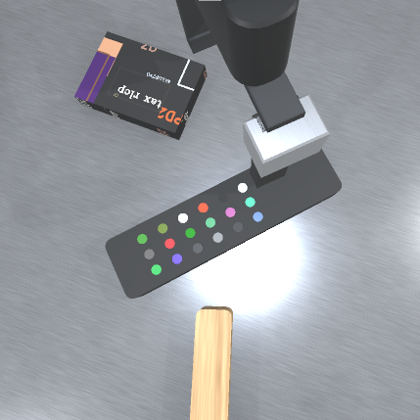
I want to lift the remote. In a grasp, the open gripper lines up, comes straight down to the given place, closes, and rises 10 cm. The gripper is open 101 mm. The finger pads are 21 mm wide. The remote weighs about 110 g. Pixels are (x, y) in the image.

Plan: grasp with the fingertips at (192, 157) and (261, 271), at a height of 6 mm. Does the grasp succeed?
Yes
